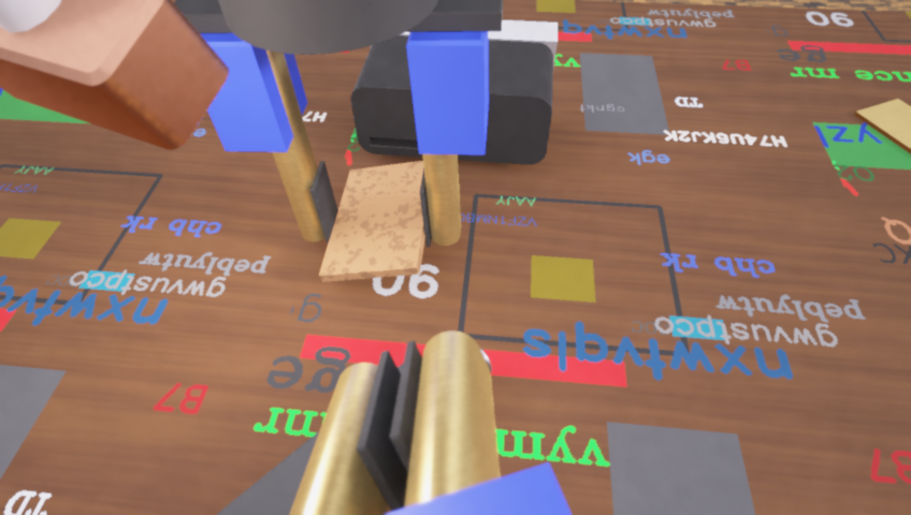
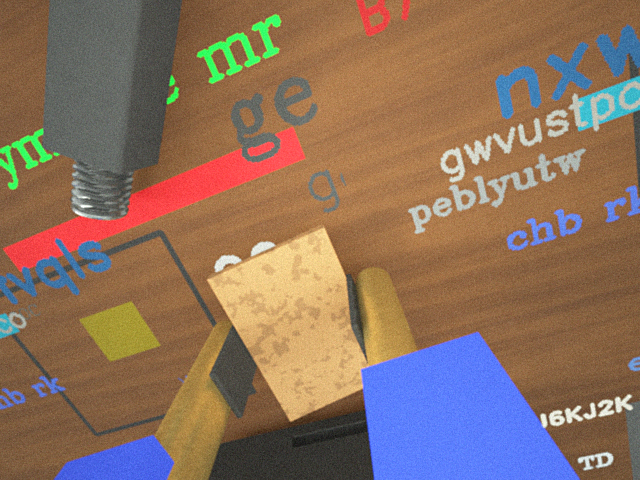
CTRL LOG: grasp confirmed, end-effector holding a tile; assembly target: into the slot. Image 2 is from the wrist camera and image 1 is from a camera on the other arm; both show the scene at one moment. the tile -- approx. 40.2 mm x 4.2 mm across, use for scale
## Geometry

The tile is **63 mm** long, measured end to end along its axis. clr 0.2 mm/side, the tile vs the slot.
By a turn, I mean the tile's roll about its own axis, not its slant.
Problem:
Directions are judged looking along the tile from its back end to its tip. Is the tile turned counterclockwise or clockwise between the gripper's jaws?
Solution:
counterclockwise
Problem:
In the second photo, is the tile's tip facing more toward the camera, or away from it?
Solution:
away
